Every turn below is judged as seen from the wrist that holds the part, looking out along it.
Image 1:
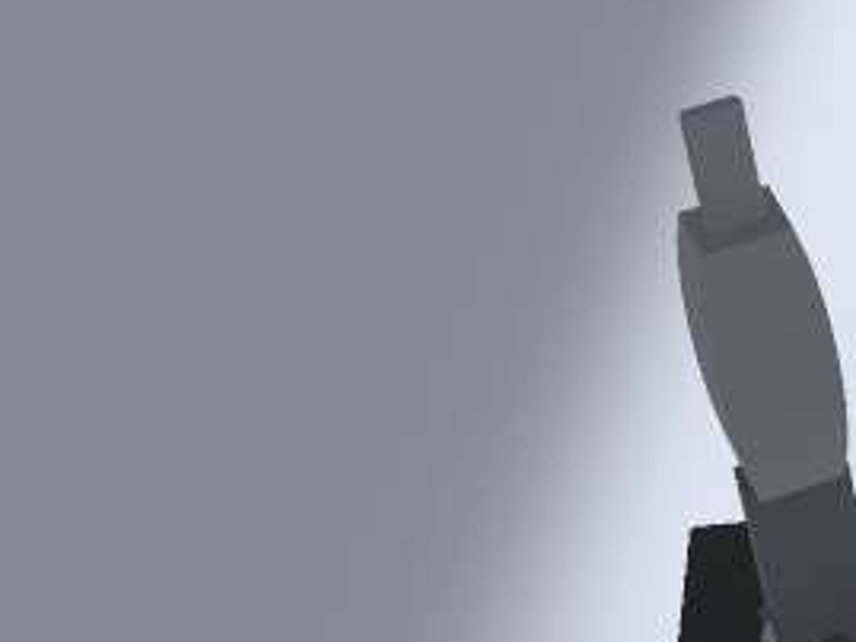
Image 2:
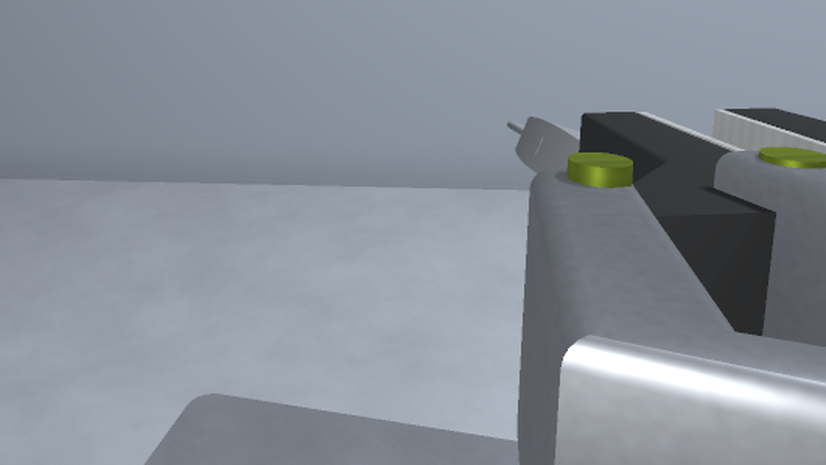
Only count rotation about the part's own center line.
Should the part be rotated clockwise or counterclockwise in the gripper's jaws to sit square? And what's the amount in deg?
Counterclockwise, 20°
